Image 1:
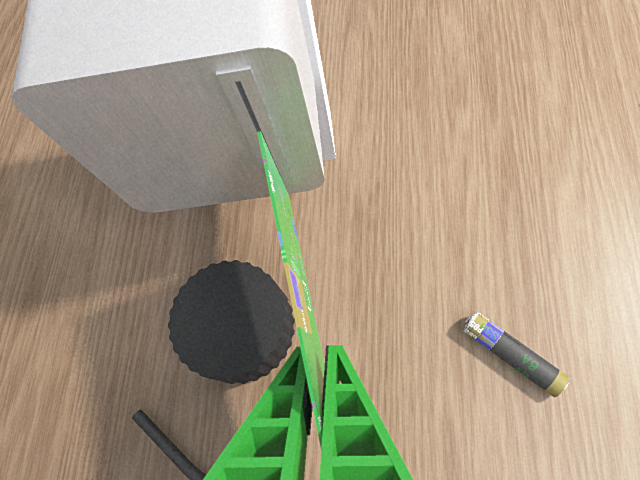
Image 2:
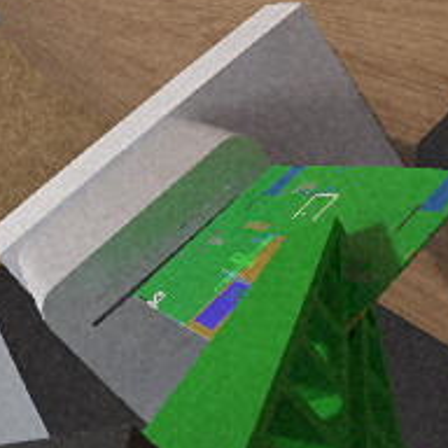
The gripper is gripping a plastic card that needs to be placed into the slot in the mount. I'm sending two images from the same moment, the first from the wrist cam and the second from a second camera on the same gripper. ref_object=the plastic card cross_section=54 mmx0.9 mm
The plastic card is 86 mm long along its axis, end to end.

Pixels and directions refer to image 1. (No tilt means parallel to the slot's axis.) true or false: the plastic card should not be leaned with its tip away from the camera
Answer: false

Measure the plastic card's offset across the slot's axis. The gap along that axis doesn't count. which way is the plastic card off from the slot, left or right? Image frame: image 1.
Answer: right

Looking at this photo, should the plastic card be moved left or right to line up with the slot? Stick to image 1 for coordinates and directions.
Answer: It should be moved left.

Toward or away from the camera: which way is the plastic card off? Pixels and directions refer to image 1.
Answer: Away from the camera

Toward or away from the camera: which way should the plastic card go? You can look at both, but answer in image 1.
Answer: Toward the camera

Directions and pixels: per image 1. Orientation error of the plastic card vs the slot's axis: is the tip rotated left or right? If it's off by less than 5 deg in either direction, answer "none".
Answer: left
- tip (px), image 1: (275,169)
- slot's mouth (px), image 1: (262,139)
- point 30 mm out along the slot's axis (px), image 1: (267,228)
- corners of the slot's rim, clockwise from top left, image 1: (235,84), (241,83), (281,179), (277,179)
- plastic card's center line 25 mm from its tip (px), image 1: (290,240)
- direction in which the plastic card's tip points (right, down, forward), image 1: [-0.21, -0.94, 0.26]
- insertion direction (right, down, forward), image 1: [-0.09, -0.93, 0.36]
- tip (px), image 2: (205,228)
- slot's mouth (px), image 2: (167,261)
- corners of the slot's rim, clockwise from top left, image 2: (93,322), (236,196), (239,200), (97,325)
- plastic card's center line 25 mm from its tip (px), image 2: (245,238)
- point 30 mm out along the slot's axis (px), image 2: (208,296)
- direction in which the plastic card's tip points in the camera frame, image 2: [-0.53, 0.10, 0.84]
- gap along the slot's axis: 3.1 mm
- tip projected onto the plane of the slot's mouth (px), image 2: (201,225)
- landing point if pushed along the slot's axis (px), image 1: (275,161)
